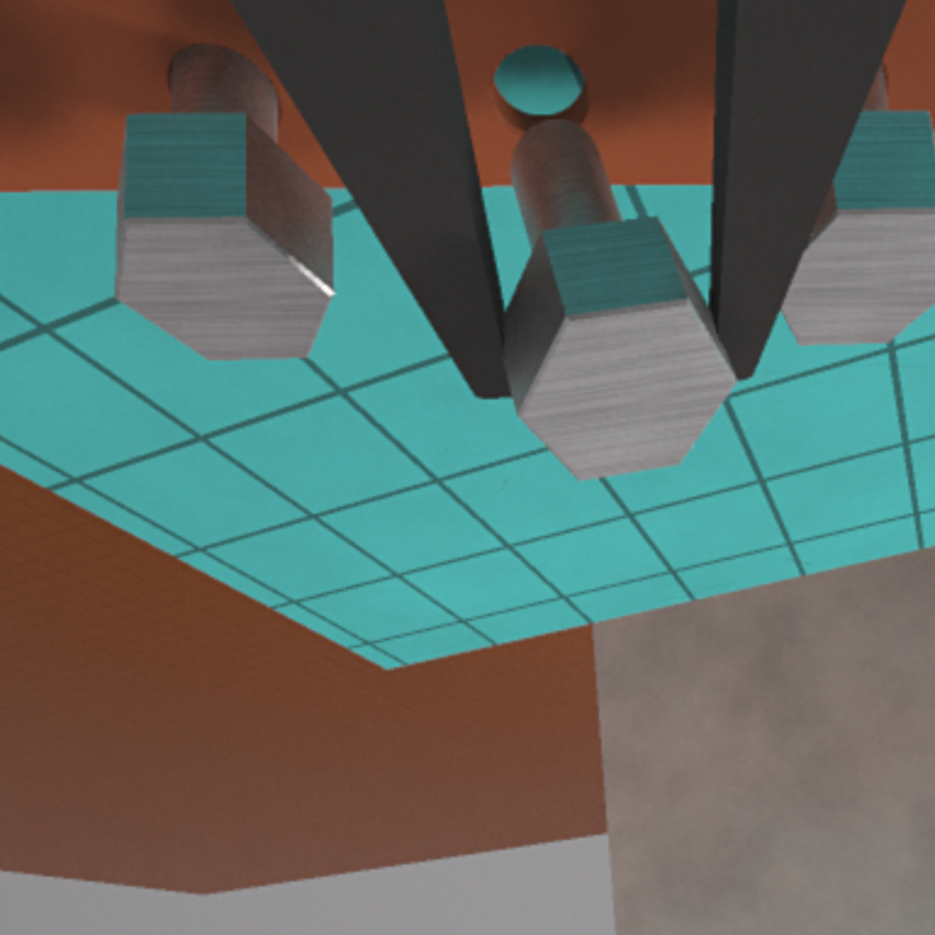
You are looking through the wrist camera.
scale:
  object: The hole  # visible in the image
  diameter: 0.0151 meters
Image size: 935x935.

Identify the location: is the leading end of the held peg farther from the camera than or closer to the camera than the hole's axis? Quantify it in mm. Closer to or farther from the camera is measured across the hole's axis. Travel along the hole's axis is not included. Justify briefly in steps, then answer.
Tip at (555, 169), hole at (540, 95)
Gap along the axis ≈ 11.0 mm
Pushed straight in, it lands at (551, 112)
Its miss has a component of 17.3 px farther from the camera
Scale that way ≈ 5.92 px/mm
Offset = 17.3 / 5.92 = 2.9 mm
Final answer: Farther, 2.9 mm
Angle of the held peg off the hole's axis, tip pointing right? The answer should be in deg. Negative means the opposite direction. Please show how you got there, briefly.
Tip at (555, 169)
50 mm back along its center line: (625, 387)
If it were straight, that would be at (576, 449)
The difference has a component of 50.7 px right
At about 6.84 px/mm, that's 50.7 / 6.84 = 7.4 mm
Its back end leans asin(7.4 / 50) = 9° that way, so its tip points left
Final answer: -9
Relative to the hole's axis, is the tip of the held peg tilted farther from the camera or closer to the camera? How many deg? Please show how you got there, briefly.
Tip at (555, 169)
50 mm back along its center line: (625, 387)
If it were straight, that would be at (576, 449)
The difference has a component of 48.7 px closer to the camera
At about 4.3 px/mm, that's 48.7 / 4.3 = 11.3 mm
Its back end leans asin(11.3 / 50) = 13° that way, so its tip points farther from the camera
Final answer: Farther, 13 degrees
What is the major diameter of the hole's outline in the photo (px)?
96 px
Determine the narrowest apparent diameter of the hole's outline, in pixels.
89 px
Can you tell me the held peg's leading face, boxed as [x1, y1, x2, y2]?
[510, 118, 600, 216]
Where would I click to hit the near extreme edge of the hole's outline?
(537, 48)
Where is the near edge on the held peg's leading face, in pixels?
(550, 119)
